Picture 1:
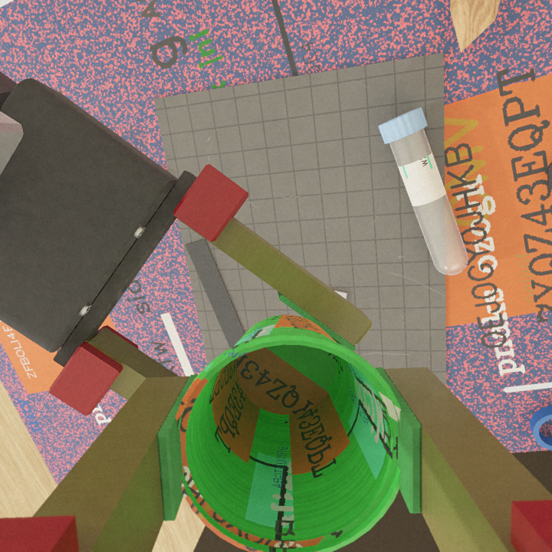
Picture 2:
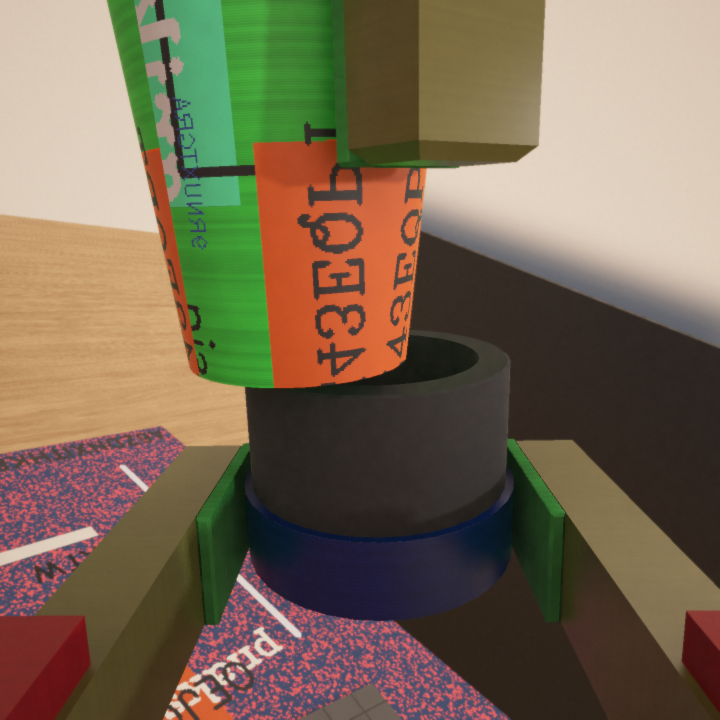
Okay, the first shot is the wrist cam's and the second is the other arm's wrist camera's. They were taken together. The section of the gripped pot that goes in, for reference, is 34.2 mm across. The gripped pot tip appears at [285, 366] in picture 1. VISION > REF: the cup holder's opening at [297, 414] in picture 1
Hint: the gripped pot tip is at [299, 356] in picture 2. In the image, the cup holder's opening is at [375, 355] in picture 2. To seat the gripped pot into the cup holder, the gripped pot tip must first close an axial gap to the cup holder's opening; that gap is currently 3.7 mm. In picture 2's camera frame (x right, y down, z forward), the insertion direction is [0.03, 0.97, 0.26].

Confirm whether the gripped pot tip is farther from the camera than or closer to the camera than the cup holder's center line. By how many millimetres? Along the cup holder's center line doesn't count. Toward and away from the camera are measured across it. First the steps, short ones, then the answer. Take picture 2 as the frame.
Picture 2: leading end at [299, 356], cup holder at [375, 355]
Picture 1: leading end at [285, 366], cup holder at [297, 414]
Let g be the gap along the axis, d the offset away from picture 2's camera, and s the offset to the right in picture 2
s ≈ -13.0 mm
In picture 2 it looks 0.1 mm out along the axis: 0.97 g + 0.25 d + 0.01 s = 0.1
In picture 1 it looks -2.3 mm across the axis (right is positive): 0.79 d - 0.62 s = -2.3
Solving: g = 3.6 mm, d = -13.1 mm
Answer: Closer, 13.1 mm

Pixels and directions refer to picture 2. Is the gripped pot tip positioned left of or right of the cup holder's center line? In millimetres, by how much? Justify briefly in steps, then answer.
Leading end at [299, 356], cup holder at [375, 355]
Gap along the axis ≈ 3.7 mm
Pushed straight in, it lands at [300, 378]
Its miss has a component of 75.5 px left
Scale that way ≈ 5.78 px/mm
Offset = 75.5 / 5.78 = 13.1 mm
Answer: Left, 13.1 mm

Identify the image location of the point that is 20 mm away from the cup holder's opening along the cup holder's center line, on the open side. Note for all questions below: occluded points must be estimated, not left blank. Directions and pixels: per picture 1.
[299, 443]

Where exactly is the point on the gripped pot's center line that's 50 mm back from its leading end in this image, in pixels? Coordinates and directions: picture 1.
[288, 439]

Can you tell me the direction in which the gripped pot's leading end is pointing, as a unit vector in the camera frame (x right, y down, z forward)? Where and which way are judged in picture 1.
[0.01, -0.13, 0.99]

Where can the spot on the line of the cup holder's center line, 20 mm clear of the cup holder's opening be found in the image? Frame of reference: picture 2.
[373, 245]

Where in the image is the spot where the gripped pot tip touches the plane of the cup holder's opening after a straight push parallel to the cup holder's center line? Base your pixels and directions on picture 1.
[285, 362]
